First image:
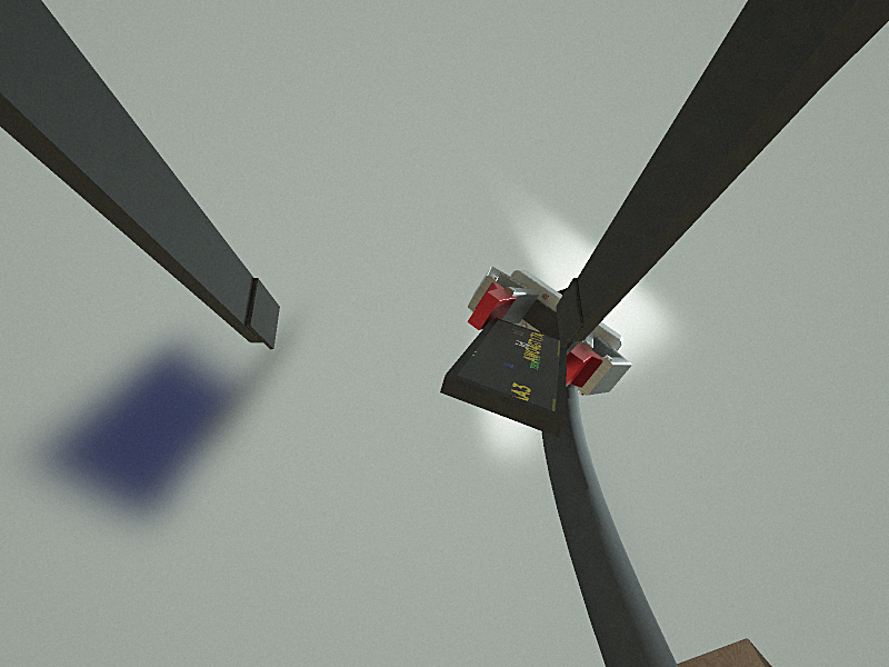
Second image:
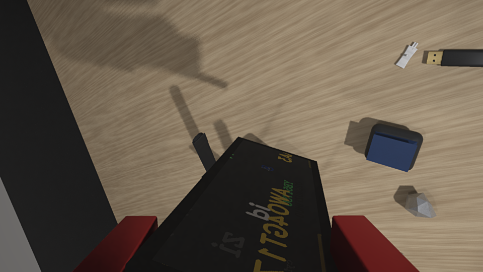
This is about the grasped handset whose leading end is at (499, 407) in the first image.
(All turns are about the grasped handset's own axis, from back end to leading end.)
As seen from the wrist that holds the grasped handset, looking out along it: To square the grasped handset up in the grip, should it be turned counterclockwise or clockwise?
counterclockwise

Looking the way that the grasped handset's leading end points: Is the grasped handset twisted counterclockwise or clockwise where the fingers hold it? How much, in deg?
clockwise, 16°
